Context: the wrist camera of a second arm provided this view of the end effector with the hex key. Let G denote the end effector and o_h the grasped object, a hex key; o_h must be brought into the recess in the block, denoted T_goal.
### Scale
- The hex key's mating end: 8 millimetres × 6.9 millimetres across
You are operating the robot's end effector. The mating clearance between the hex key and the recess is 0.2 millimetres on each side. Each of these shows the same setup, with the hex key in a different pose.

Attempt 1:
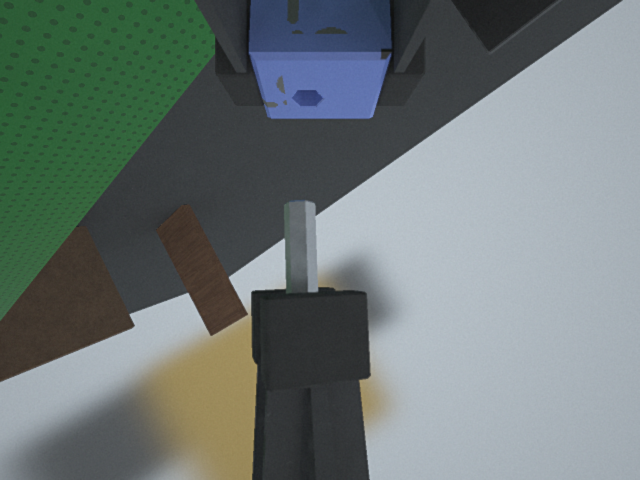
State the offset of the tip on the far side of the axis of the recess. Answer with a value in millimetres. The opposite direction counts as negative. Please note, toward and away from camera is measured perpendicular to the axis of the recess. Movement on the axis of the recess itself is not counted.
0.1

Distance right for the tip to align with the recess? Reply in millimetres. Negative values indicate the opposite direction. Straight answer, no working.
1.8

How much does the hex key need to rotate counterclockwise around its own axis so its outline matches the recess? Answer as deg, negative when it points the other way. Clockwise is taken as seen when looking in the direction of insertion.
-5

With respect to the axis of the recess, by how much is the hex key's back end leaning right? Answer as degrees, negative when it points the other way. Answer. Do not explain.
2

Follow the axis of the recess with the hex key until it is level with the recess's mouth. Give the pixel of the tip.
[300, 99]

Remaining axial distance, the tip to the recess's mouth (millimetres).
28.6 mm

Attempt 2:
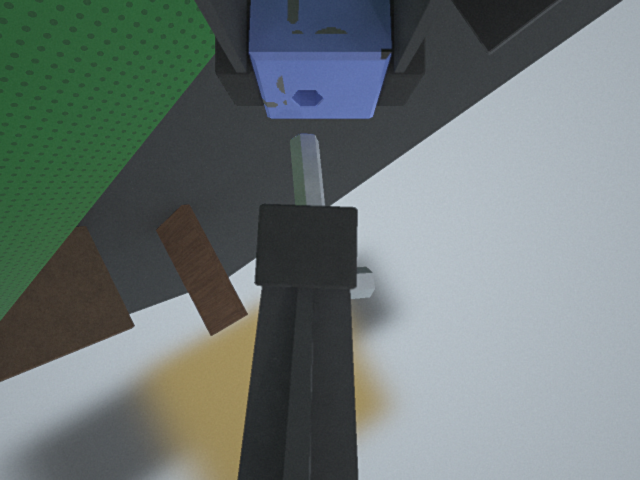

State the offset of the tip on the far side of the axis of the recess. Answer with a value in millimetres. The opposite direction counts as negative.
2.5

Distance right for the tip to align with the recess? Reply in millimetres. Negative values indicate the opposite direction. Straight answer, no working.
0.8

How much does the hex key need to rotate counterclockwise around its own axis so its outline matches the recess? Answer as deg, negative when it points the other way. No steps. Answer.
17

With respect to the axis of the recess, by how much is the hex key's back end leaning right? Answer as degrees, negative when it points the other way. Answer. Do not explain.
5

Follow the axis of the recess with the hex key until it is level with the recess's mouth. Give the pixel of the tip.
[304, 104]

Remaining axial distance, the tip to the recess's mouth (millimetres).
10.2 mm

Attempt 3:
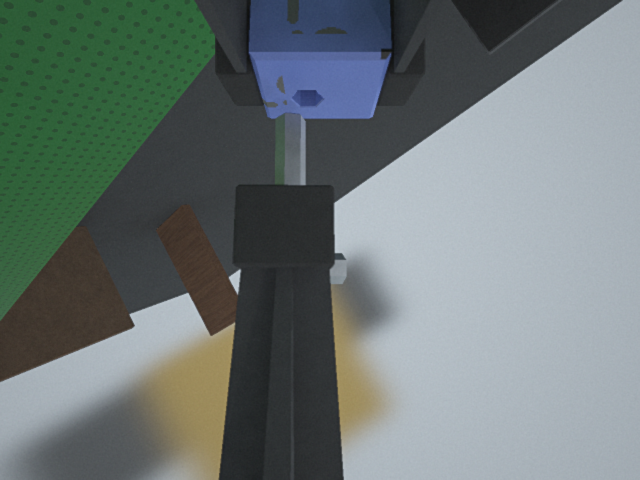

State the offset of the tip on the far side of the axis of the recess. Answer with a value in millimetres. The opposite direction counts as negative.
-0.1

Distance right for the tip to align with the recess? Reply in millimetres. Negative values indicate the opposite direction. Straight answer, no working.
4.3

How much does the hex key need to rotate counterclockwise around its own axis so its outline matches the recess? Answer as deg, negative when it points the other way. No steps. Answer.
14

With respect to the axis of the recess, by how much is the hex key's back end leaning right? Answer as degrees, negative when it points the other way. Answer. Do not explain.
0

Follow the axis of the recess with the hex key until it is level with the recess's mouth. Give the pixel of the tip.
[291, 98]

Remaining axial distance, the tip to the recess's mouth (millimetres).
5.8 mm

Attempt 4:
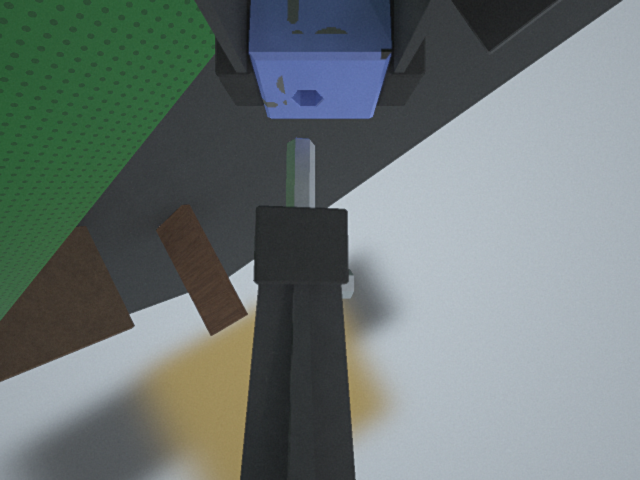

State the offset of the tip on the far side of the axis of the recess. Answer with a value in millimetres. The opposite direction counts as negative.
6.9

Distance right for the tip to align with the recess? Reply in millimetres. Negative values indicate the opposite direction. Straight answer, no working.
1.6

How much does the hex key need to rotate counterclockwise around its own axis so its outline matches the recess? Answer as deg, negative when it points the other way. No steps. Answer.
11

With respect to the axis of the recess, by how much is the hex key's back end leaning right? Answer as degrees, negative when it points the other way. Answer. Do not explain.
0

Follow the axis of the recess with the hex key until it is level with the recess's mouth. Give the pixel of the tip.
[301, 113]

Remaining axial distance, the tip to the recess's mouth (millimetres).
9.2 mm

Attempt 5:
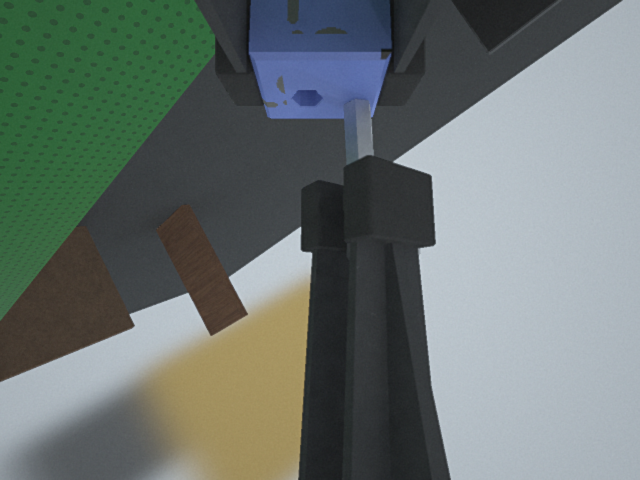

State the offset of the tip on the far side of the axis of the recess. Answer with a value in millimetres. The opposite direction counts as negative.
3.0

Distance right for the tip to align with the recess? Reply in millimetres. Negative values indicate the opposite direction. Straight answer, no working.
-13.4

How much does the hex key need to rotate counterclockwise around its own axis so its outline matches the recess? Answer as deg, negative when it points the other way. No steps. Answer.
16

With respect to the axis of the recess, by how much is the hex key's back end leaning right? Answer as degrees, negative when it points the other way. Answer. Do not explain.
2

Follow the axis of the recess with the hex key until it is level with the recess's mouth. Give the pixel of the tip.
[357, 104]

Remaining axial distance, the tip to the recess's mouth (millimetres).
0.3 mm

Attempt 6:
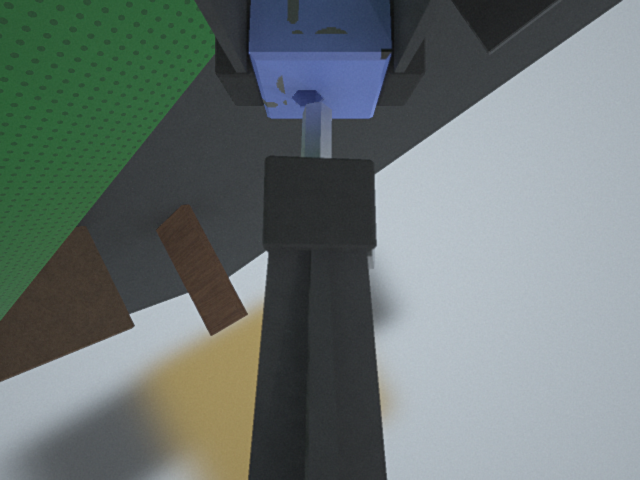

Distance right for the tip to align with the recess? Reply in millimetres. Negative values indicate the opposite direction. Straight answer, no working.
-2.6

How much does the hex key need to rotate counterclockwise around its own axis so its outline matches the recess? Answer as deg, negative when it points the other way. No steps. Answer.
-14

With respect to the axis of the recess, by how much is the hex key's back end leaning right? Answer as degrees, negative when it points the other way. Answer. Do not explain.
-1

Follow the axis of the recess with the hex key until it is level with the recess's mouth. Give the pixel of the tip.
[317, 99]

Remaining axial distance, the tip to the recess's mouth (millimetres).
3.2 mm

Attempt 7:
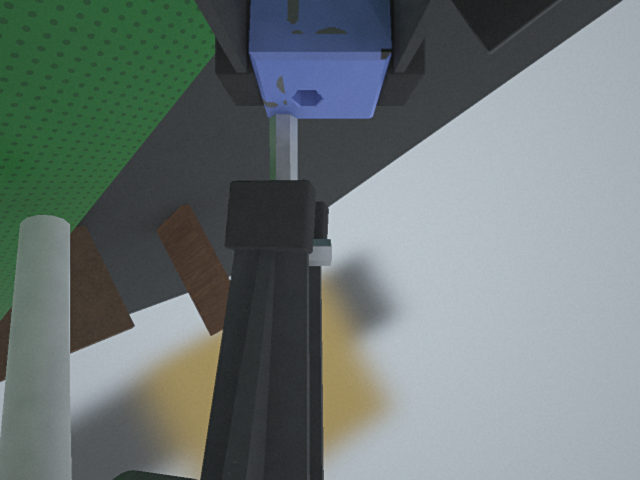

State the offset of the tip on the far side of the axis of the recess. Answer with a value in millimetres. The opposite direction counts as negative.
8.1

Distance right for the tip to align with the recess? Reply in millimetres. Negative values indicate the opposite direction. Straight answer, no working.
6.5

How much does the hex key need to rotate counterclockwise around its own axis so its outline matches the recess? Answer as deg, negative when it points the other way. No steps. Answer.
4

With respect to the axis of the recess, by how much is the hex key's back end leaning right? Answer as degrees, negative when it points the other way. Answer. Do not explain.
1

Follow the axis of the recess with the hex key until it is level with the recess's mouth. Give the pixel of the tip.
[283, 114]

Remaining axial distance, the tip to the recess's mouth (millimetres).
0.8 mm

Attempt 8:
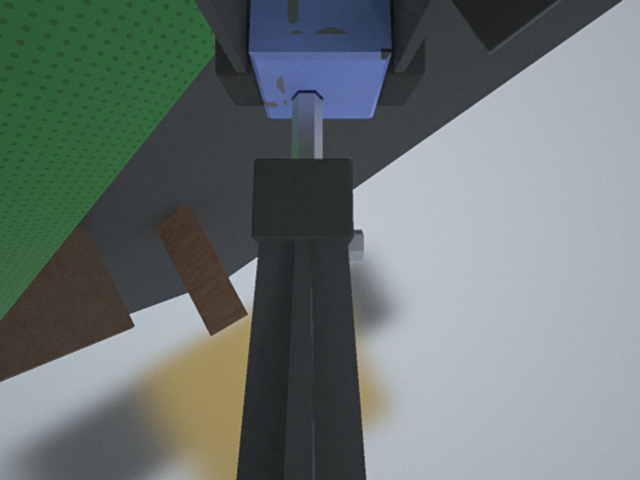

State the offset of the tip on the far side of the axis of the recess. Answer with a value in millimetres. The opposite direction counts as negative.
0.0

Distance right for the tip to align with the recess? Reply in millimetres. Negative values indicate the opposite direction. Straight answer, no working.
0.0

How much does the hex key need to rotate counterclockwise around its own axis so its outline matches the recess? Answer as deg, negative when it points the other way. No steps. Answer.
0

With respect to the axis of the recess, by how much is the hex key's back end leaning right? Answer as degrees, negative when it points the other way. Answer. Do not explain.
0

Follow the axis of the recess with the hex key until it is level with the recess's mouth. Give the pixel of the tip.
[307, 99]

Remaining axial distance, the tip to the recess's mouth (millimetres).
0.2 mm
